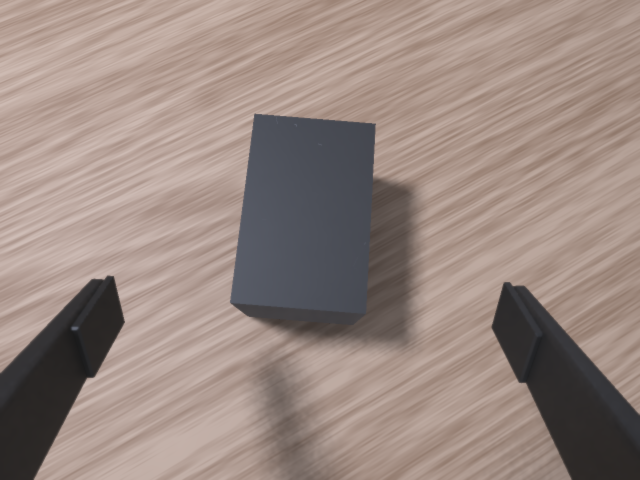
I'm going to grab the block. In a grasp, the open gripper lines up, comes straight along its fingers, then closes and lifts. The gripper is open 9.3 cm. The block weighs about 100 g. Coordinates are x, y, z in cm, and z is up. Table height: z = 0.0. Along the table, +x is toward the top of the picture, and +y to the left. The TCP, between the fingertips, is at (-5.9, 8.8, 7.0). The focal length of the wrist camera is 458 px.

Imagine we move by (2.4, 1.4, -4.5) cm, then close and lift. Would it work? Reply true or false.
true

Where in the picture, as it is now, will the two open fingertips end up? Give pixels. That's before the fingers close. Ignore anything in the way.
(137, 248) and (399, 252)

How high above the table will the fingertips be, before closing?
2.5 cm
